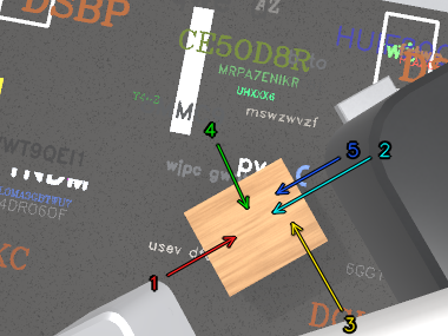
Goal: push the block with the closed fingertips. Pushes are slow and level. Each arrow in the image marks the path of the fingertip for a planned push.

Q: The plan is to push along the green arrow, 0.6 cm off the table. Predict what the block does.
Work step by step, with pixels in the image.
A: The push goes from [217, 145] to [247, 207].
In the image, it goes mostly down.
The center of mass is at [254, 224].
The push's line passes through the center of mass.
Pushing down, through the center of mass, slides it with almost no turn.
Answer: It slides along with almost no turn.
